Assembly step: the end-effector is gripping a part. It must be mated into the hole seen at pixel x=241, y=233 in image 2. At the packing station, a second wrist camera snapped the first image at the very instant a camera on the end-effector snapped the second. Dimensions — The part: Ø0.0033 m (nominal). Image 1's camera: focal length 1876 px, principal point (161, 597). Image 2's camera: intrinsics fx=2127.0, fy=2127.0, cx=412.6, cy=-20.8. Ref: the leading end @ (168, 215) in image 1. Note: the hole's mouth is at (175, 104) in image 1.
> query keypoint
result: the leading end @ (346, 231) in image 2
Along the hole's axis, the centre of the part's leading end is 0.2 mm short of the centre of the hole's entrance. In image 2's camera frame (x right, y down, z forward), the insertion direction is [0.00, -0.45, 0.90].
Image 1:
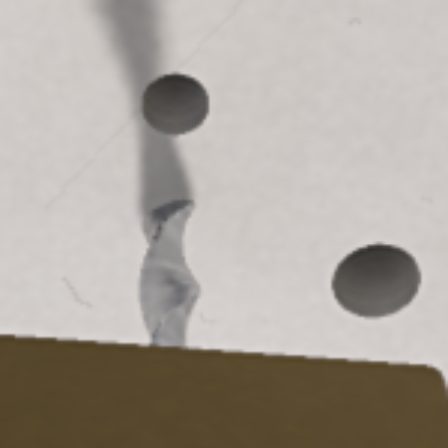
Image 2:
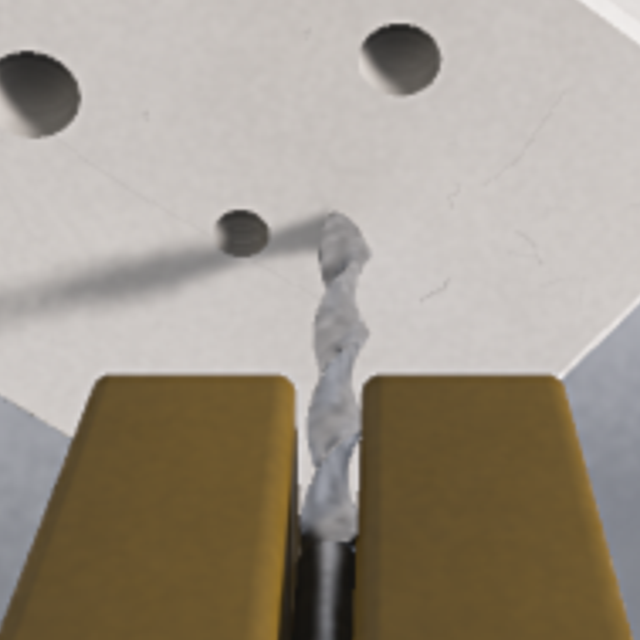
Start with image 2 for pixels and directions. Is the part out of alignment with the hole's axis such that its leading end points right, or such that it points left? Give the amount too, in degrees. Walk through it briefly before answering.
Leading end at (346, 231)
30 mm back along its center line: (329, 564)
If it were straight, that would be at (329, 564)
The difference has a component of 0.0 px right
At about 20.14 px/mm, that's 0.0 / 20.14 = 0.0 mm
Its back end leans asin(0.0 / 30) = 0° that way
Answer: 0°
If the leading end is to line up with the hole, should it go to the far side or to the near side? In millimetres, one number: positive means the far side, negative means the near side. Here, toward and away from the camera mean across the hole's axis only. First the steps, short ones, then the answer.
Image 2: leading end at (346, 231), hole at (241, 233)
Image 1: leading end at (168, 215), hole at (175, 104)
Let g be the gap along the axis, d the offset away from image 2's camera, and s the offset to the right in image 2
s ≈ 6.5 mm
In image 2 it looks -1.0 mm out along the axis: 0.55 g + 0.83 d - 0.04 s = -1.0
In image 1 it looks -0.6 mm across the axis (right is positive): -0.97 d - 0.24 s = -0.6
Solving: g = 0.1 mm, d = -1.0 mm
Answer: 1.0
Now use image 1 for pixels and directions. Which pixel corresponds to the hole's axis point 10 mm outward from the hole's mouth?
(179, 211)
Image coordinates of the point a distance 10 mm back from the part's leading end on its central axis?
(171, 325)
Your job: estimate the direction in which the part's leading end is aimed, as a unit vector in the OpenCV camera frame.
[-0.01, -0.70, 0.71]
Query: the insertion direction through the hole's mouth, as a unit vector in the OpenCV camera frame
[-0.01, -0.70, 0.71]
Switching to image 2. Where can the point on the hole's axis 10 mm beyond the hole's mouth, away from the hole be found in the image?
(228, 328)
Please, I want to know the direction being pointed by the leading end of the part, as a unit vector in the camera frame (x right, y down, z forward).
[0.00, -0.45, 0.90]
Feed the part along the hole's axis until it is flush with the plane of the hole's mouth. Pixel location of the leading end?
(346, 229)
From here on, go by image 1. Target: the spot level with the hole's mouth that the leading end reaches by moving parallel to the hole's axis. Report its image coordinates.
(168, 214)
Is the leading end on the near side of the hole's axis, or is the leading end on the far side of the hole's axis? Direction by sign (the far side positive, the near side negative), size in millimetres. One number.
6.6
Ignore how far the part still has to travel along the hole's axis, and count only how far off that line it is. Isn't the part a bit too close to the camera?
No
